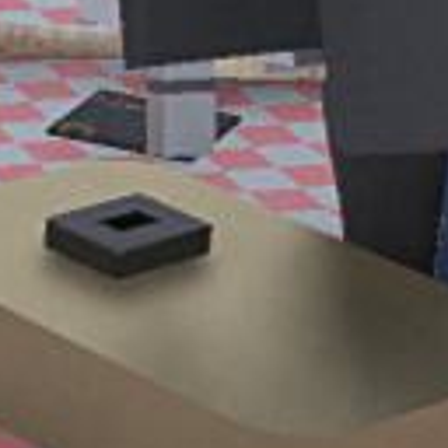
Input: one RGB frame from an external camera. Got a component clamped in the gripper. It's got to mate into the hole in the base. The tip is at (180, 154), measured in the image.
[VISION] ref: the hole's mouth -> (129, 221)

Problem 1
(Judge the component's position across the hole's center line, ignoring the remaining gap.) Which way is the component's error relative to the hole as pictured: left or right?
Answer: Right
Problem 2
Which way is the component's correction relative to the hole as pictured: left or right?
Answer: Left
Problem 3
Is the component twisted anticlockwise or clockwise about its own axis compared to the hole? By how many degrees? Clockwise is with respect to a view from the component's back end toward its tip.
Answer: Can't tell exactly from this view: somewhere between 39.0° clockwise and 10.0° clockwise. I'd look again from closer, or from another side.
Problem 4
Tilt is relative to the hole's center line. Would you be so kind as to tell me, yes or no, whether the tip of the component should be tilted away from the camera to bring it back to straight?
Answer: Yes
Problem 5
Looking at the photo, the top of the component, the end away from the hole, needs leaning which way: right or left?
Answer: right
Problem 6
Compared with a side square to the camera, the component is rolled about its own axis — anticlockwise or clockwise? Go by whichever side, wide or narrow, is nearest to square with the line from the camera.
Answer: anticlockwise
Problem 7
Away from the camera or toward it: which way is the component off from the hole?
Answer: away
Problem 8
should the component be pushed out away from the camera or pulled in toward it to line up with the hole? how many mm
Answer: pulled in toward the camera, 4 mm
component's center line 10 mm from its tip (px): (180, 86)
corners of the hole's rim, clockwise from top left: (95, 221), (138, 209), (163, 220), (120, 232)
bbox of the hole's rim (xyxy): [95, 209, 163, 232]
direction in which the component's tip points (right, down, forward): [0.02, 0.99, 0.16]
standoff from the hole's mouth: 10 mm
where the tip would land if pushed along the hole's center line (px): (173, 215)
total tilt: 15.8°
